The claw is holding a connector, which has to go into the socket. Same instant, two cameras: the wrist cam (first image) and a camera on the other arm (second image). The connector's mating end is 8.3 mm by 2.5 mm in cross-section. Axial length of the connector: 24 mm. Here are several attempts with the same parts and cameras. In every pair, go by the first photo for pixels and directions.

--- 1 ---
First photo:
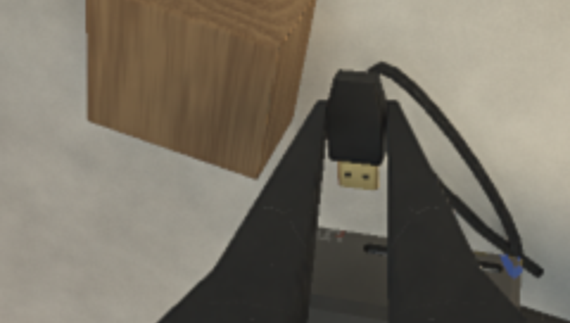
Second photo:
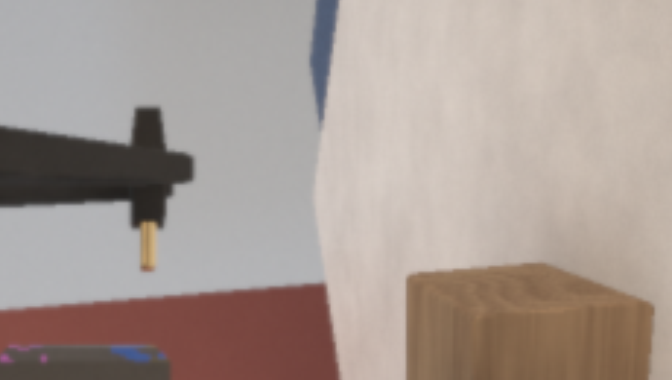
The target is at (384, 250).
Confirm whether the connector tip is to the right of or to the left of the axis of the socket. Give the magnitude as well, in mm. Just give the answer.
left, 5.6 mm
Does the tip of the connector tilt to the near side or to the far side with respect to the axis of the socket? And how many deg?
0°
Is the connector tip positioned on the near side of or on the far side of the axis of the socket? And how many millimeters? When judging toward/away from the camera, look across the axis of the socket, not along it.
far side, 4.9 mm
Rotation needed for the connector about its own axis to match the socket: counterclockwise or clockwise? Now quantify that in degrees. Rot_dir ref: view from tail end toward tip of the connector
counterclockwise, 1°
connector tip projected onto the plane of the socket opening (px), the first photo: (357, 233)
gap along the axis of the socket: 12.1 mm

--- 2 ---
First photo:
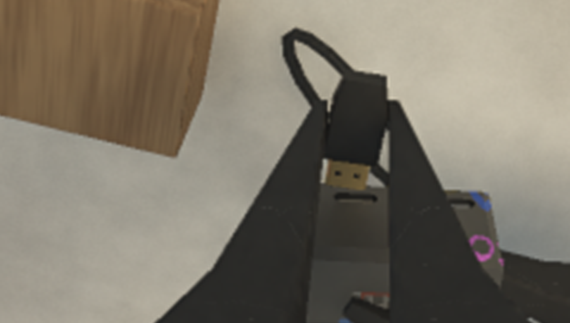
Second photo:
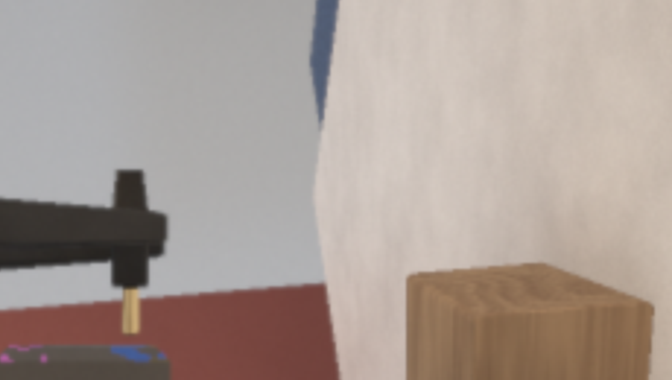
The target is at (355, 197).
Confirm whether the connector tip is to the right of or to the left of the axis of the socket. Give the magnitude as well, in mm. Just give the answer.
left, 2.2 mm
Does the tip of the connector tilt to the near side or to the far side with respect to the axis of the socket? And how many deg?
0°
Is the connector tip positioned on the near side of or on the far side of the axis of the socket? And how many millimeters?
far side, 1.0 mm
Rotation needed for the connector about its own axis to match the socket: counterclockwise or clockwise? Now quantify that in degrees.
0°
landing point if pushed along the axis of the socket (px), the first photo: (344, 193)
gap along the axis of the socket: 2.2 mm

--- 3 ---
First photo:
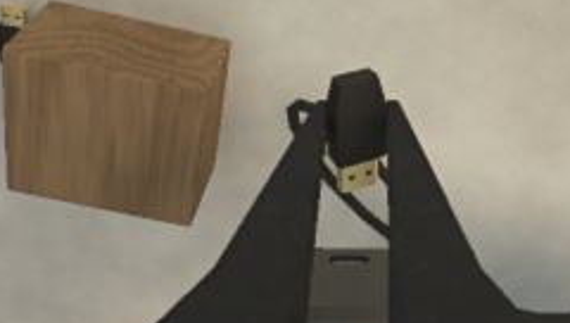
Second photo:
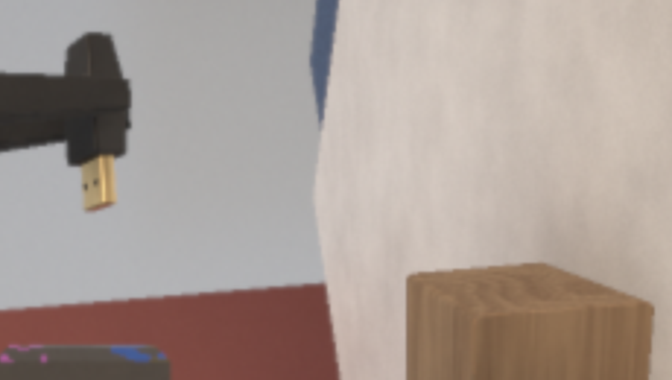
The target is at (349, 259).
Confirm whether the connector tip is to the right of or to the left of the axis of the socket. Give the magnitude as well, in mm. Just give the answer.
right, 1.8 mm
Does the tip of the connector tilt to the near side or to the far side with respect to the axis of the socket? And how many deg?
far side, 4°
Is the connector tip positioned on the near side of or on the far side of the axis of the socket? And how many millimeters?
near side, 3.6 mm
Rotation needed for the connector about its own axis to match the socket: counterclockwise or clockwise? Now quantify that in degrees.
clockwise, 27°
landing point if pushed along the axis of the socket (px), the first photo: (357, 270)
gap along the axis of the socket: 20.7 mm

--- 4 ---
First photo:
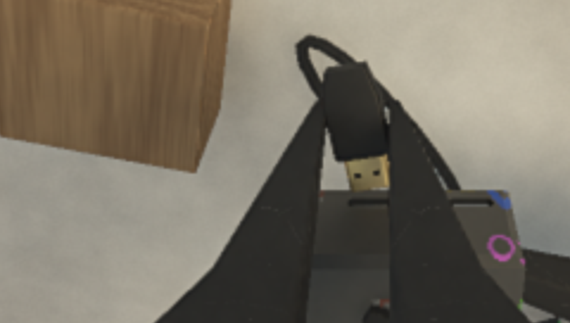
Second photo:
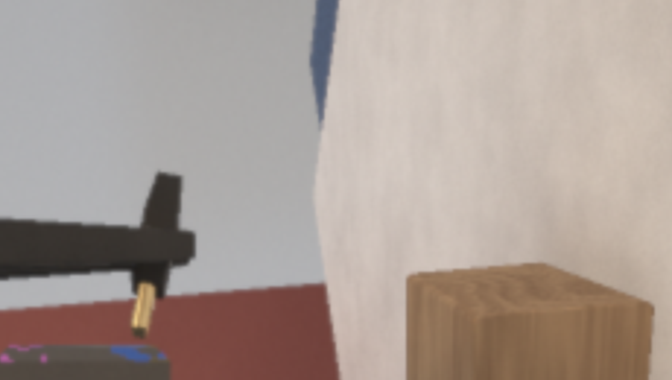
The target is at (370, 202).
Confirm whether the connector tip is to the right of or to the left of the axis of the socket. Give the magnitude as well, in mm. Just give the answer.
right, 0.3 mm
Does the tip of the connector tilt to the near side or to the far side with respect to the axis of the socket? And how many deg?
near side, 12°
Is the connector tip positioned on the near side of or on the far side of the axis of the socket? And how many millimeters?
far side, 2.3 mm
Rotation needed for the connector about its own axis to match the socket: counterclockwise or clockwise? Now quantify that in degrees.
counterclockwise, 3°
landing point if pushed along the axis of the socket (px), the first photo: (371, 195)
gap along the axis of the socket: 2.0 mm

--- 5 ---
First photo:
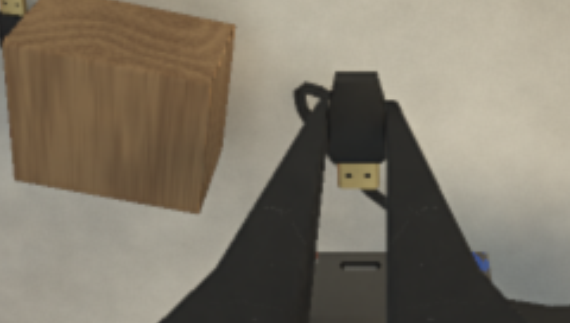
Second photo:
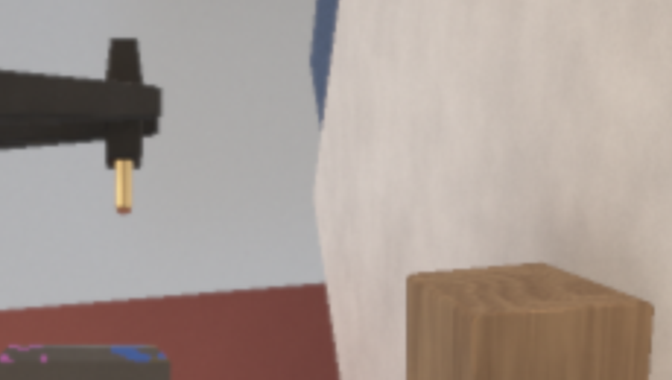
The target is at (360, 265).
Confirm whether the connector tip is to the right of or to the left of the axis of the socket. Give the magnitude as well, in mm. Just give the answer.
0.0 mm
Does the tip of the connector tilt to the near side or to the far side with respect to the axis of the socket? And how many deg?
0°
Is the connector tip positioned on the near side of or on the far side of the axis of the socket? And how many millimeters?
0.0 mm
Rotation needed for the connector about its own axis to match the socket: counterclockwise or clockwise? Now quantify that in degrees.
0°
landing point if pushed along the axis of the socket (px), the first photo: (360, 265)
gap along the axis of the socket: 20.5 mm
